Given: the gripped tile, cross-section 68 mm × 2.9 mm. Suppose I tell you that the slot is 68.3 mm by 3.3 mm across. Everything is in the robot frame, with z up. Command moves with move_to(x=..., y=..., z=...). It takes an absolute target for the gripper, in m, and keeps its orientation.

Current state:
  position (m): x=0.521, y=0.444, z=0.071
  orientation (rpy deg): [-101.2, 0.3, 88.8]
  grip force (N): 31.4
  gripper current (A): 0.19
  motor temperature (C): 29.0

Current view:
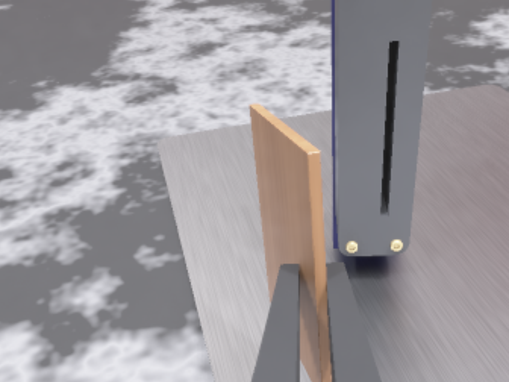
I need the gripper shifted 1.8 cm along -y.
move_to(x=0.521, y=0.426, z=0.071)
